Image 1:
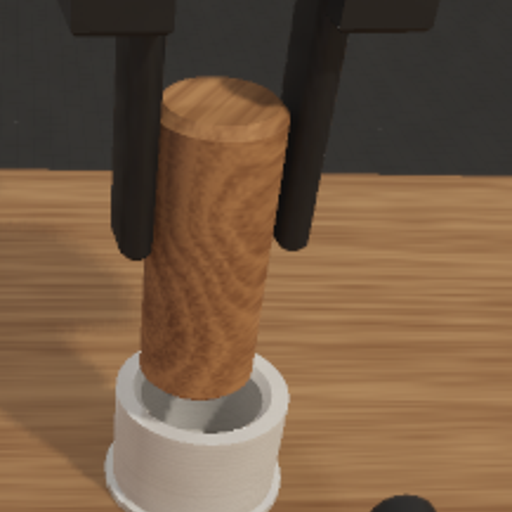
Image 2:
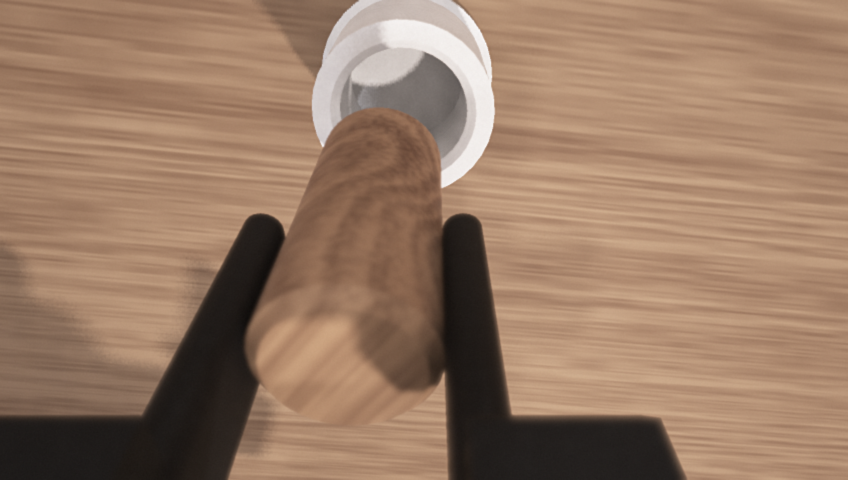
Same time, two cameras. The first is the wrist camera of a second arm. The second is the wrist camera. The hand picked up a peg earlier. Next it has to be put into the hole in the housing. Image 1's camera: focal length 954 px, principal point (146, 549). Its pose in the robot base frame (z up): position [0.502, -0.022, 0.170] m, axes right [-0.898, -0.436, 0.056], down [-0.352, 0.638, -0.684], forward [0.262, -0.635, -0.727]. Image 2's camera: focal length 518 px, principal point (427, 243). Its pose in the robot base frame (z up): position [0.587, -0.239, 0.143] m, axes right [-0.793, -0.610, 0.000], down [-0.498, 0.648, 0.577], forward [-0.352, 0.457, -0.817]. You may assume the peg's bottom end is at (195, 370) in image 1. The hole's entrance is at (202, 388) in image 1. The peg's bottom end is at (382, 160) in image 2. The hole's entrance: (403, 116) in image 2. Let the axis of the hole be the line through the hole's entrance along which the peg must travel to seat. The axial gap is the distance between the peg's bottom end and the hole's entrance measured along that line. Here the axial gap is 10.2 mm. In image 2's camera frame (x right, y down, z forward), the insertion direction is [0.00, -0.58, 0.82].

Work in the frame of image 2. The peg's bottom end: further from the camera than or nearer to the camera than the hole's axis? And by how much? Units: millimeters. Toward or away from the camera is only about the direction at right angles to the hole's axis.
6.8 mm further
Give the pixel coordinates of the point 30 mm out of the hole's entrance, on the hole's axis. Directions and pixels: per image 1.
(216, 278)
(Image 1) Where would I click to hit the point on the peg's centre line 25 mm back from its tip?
(204, 273)
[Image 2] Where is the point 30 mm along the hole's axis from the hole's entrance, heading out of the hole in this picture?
(397, 177)
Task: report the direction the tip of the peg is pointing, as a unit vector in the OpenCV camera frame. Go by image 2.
[0.01, -0.58, 0.82]
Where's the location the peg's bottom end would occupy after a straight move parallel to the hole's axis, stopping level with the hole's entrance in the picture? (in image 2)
(385, 141)
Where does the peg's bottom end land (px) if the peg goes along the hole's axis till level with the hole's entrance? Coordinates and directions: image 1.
(191, 405)
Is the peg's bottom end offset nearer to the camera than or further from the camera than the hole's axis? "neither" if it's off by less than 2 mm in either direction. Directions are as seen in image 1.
Nearer
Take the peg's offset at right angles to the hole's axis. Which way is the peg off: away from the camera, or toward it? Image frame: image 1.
toward
